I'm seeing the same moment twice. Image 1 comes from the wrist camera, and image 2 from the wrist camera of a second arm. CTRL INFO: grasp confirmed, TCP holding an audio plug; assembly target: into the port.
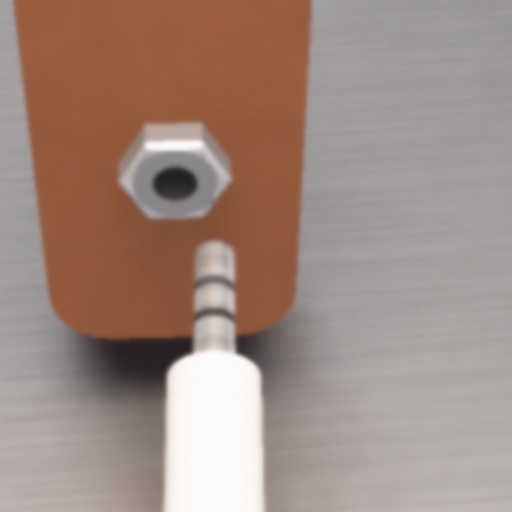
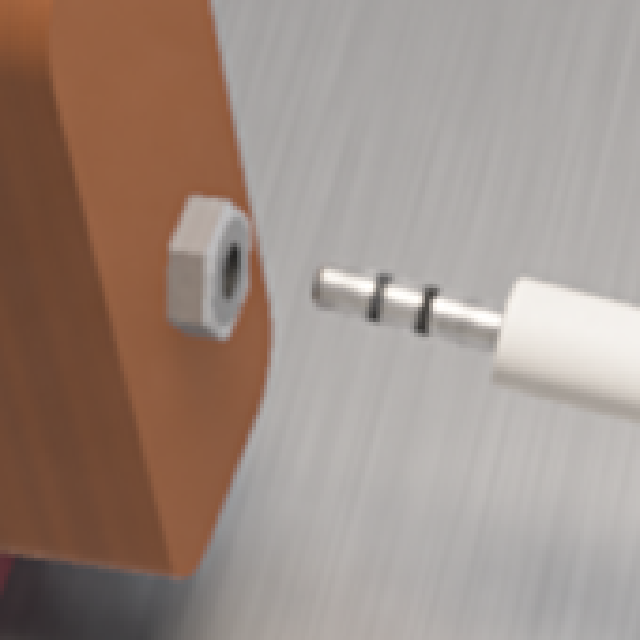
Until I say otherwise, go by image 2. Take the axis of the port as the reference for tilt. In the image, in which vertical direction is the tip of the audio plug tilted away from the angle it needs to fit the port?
Up
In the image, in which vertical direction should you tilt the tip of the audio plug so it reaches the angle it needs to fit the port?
Down
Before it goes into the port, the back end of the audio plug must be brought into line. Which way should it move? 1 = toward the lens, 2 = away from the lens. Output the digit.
1
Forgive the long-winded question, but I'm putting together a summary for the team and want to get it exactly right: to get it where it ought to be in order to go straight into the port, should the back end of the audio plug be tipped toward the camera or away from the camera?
Toward
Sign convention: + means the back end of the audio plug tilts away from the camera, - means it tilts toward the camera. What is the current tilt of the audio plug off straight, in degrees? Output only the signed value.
+5
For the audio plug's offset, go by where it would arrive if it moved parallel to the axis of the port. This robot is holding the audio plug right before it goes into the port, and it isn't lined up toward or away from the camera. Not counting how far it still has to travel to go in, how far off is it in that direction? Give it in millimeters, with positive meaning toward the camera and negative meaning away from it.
-5.1 mm
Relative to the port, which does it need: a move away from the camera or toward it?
toward
